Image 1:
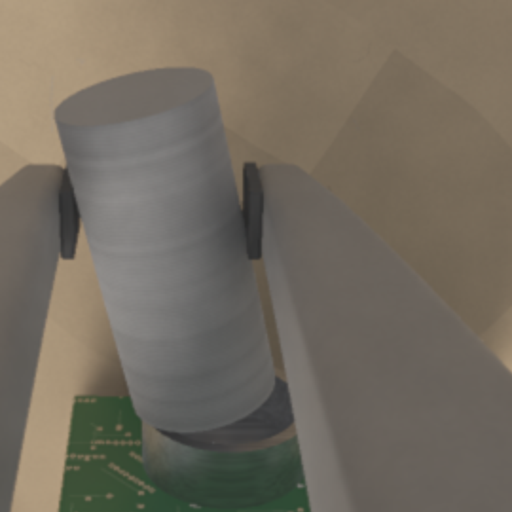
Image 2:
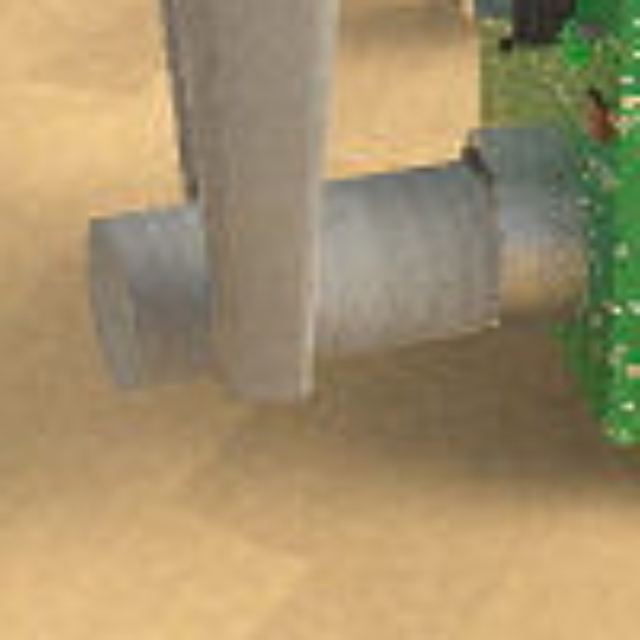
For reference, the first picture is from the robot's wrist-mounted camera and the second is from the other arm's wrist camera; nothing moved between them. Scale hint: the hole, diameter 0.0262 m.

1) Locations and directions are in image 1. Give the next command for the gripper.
Tilt the held part's tail end 12° to the right, pivoting on its tip. Shift the held part 4.3 mm to the right. Then push it straight in.
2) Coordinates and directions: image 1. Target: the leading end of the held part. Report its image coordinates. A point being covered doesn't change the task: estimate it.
(204, 388)
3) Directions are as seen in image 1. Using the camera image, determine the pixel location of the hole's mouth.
(227, 402)
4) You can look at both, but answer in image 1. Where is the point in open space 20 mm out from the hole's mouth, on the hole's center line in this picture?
(231, 304)
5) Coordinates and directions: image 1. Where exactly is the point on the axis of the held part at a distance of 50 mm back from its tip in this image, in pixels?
(141, 129)
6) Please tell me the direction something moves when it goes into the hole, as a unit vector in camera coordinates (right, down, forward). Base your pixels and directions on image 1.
[0.00, 0.95, 0.30]
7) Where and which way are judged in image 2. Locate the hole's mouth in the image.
(479, 230)
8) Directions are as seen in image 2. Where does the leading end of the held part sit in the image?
(466, 245)
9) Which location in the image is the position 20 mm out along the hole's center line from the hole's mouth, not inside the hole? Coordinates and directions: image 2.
(350, 241)
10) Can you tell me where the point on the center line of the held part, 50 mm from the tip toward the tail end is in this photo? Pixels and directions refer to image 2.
(149, 299)
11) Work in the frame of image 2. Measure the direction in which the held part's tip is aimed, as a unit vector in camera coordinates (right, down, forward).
[0.95, -0.14, 0.28]
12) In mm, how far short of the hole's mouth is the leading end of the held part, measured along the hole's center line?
2.9 mm
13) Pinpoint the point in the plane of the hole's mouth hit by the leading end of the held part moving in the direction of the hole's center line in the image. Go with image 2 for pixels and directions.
(485, 243)
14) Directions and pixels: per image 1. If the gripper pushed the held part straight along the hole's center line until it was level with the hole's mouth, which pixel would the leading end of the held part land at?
(203, 402)
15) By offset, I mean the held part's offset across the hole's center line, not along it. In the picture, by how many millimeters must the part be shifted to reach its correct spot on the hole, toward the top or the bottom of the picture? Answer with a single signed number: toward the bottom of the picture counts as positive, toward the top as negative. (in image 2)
-2.1 mm
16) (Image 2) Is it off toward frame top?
No
